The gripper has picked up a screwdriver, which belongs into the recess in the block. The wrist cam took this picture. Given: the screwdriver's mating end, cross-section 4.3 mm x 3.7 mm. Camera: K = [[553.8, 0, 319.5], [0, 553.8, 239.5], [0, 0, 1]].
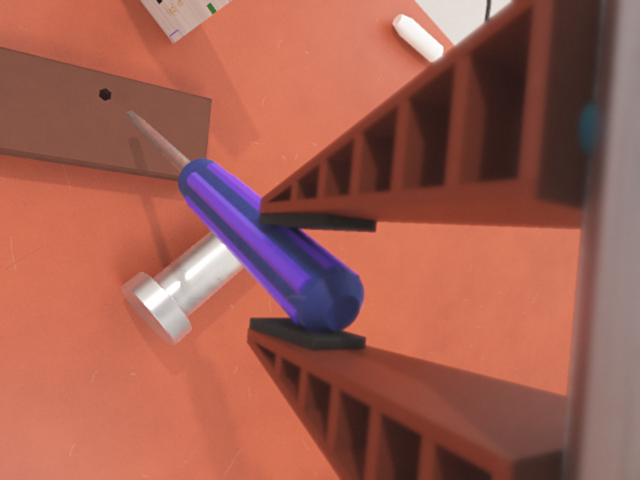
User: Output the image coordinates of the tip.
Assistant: [130, 115]

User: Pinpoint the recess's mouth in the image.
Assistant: [105, 94]

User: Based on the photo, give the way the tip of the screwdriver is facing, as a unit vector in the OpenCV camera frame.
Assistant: [-0.50, -0.40, 0.77]

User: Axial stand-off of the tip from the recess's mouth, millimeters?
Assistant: 11.0 mm

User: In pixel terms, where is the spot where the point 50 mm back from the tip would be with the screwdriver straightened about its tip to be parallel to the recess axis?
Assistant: [176, 91]

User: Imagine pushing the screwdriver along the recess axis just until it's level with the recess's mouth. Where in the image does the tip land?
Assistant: [123, 119]

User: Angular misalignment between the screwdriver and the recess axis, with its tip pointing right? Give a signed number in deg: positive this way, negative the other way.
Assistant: 1

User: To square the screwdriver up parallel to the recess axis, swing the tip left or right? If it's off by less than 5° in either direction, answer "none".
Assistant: none

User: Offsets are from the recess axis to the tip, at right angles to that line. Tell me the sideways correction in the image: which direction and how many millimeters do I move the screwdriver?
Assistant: Left, 6.6 mm

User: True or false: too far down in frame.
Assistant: True

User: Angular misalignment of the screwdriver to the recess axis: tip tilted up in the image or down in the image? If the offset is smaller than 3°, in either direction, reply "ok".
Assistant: Up

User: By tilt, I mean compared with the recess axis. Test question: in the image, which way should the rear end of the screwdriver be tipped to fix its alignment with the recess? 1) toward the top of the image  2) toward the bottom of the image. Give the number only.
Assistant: 1
